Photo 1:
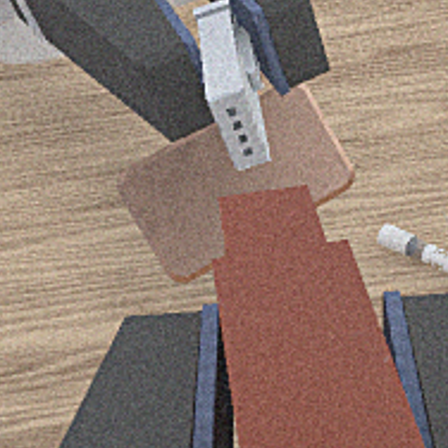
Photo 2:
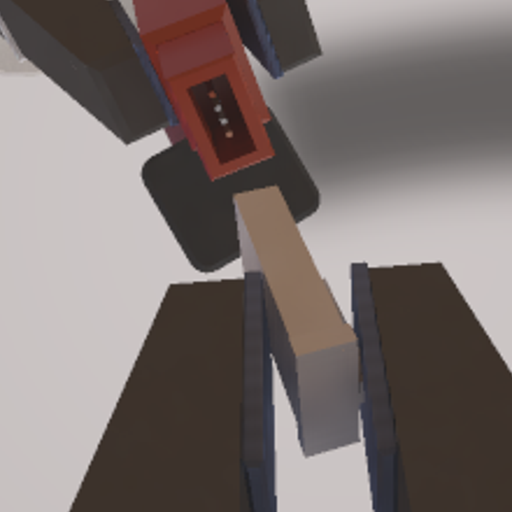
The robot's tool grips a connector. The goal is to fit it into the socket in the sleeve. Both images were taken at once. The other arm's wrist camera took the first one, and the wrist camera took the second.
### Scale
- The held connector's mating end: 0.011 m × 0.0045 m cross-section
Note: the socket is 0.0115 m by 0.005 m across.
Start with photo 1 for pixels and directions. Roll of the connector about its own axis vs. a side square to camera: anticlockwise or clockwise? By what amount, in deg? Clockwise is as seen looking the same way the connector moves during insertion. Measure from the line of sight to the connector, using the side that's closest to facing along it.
Clockwise, 11 degrees
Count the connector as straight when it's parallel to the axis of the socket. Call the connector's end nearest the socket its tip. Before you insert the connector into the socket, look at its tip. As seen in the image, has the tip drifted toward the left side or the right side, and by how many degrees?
The left side, 2 degrees
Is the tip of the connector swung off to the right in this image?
No.
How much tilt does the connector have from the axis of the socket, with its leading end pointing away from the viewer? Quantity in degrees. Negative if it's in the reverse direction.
3
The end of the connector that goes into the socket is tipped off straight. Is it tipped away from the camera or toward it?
away
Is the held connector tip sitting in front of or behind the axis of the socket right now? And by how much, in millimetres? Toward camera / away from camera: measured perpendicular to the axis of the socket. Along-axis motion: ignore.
In front, 2.4 mm
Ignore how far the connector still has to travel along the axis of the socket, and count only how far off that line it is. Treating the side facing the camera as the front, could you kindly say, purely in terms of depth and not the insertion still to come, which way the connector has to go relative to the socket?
Toward the back
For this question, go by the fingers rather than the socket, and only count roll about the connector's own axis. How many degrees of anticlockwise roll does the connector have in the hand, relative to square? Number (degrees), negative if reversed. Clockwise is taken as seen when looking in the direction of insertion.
0
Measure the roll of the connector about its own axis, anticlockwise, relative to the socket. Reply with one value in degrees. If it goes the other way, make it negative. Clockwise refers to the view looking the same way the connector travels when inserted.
-14
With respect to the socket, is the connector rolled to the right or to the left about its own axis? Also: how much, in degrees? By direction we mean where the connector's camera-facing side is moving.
Left, 14 degrees
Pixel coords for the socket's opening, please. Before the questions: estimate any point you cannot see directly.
(268, 250)
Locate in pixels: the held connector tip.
(239, 132)
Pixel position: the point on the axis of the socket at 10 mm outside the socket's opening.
(255, 196)
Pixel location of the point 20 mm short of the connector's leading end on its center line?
(227, 54)
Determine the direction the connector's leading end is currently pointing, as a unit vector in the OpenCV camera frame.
[0.16, 0.62, -0.77]
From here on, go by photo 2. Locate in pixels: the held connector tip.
(259, 231)
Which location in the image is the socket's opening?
(222, 120)
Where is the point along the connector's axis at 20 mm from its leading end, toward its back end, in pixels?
(316, 368)
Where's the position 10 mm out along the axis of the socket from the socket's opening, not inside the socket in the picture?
(236, 161)
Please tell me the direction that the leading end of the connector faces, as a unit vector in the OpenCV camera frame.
[-0.31, -0.55, 0.77]
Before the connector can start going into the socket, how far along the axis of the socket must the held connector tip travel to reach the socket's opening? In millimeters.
20.6 mm
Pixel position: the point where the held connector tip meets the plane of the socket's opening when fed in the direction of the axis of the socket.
(227, 137)
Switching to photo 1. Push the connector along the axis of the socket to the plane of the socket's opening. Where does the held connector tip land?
(263, 231)
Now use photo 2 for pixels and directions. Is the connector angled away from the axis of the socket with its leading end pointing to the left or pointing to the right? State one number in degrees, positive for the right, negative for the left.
-2
